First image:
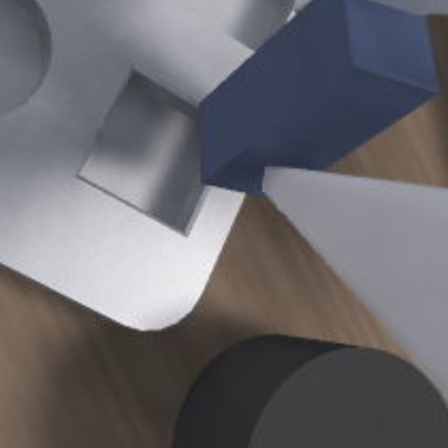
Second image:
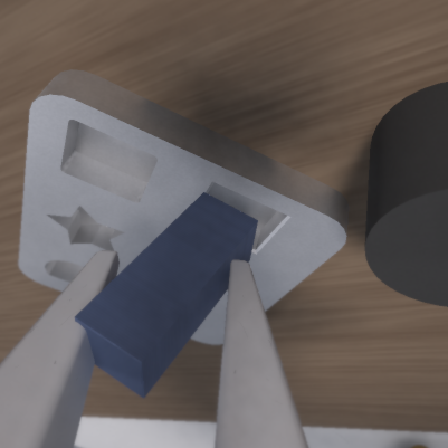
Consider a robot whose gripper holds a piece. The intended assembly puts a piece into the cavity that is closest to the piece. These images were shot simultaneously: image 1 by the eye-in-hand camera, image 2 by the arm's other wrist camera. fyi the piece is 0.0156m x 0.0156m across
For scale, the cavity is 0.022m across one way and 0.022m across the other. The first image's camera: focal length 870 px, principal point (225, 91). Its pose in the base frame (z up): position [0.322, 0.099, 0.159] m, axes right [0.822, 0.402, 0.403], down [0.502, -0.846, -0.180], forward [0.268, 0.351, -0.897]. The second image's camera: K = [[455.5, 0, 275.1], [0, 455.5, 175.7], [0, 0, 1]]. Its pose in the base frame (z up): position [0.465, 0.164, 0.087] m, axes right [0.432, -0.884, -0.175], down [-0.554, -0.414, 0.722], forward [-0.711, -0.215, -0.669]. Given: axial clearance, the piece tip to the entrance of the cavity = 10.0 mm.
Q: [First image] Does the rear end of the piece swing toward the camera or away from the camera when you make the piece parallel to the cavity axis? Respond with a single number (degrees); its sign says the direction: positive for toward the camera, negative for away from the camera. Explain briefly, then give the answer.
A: Tip at (237, 152)
30 mm back along its center line: (341, 71)
If it were straight, that would be at (323, 128)
The difference has a component of 41.6 px away from the camera
At about 5.71 px/mm, that's 41.6 / 5.71 = 7.3 mm
Its rear end leans asin(7.3 / 30) = 14° that way, so its tip points toward the camera
Answer: 14
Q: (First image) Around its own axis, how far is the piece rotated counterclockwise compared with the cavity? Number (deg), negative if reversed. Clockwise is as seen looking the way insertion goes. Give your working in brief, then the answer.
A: Across its tip, its midline runs from (235, 114) to (239, 193)
Matched to the cavity, that would run from (247, 119) to (226, 188)
So it's rolled about 19° counterclockwise
Answer: 19
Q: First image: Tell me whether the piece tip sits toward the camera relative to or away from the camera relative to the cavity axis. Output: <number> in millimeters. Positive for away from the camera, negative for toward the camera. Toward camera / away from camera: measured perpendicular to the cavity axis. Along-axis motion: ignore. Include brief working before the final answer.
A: The first image: tip at (237, 152), cavity at (160, 150)
The second image: tip at (228, 226), cavity at (236, 220)
Let g be the gap along the axis, d the offset away from the first image's camera, and s the offset downward in the first image
s ≈ 4.5 mm
In the first image it looks 12.6 mm out along the axis: 0.36 g + 0.93 d - 0.04 s = 12.6
In the second image it looks 1.9 mm out along the axis: 0.82 g - 0.49 d - 0.31 s = 1.9
Solving: g = 9.9 mm, d = 9.9 mm
Answer: 9.9
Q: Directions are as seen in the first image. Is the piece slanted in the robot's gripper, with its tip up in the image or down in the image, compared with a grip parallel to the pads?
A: Down
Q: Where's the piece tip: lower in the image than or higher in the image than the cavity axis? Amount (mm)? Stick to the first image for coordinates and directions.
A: Lower, 4.5 mm
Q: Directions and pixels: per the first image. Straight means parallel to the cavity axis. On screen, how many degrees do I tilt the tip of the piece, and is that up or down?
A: 14°, up
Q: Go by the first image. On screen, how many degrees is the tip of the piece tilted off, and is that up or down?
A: 14°, down
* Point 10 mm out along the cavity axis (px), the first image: (180, 143)
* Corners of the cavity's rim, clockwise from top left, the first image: (135, 68), (234, 127), (185, 232), (80, 174)
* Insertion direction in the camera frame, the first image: [-0.40, 0.18, 0.90]
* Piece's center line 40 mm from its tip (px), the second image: (115, 353)
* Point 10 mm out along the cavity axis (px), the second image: (227, 249)
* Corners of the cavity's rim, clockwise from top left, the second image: (213, 184), (287, 217), (255, 252), (189, 224)
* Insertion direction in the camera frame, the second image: [0.18, -0.72, 0.67]
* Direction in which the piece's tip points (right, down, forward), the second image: [0.47, -0.54, 0.70]
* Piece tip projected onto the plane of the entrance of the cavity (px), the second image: (237, 196)
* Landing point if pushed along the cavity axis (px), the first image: (215, 158)
